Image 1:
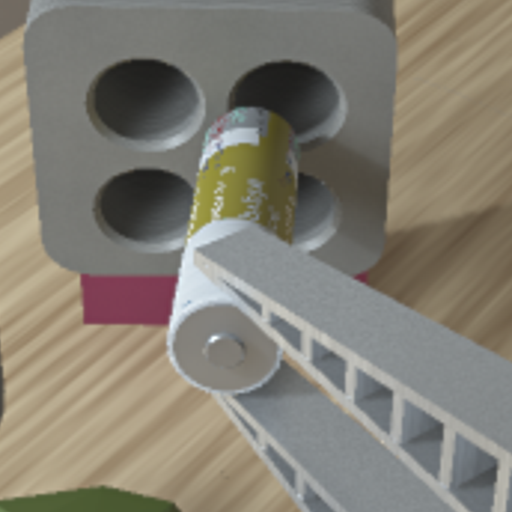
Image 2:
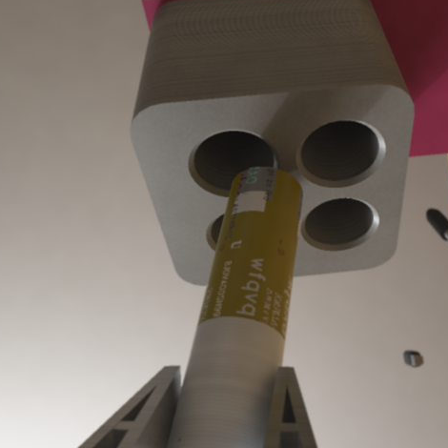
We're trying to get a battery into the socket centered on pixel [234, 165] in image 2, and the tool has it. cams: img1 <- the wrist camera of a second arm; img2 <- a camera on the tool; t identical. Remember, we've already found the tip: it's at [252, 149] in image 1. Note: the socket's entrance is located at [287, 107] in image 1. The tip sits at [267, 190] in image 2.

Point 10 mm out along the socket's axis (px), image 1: [286, 141]

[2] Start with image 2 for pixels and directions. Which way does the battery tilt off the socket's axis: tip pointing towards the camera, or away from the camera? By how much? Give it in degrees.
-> Towards, 3°

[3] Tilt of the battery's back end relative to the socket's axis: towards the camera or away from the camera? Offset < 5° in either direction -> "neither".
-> neither
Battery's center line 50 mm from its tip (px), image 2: [232, 383]
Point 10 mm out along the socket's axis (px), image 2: [235, 193]
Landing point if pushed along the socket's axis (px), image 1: [252, 138]

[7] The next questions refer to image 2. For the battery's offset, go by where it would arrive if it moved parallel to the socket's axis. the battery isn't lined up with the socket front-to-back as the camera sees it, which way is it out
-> back, away from the camera

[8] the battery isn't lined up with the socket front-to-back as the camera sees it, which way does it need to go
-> forward, toward the camera

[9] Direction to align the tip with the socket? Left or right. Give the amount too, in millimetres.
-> Left, 8.0 mm

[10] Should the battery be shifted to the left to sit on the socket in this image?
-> Yes

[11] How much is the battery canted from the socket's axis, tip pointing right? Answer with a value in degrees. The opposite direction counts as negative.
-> +11

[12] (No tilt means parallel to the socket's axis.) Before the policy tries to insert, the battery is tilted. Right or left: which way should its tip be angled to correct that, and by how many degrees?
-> Left, 11 degrees
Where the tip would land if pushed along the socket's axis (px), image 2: [266, 181]
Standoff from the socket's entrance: 3.4 mm

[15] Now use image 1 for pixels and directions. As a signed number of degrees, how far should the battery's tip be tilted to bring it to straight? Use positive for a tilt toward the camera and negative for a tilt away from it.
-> +11°
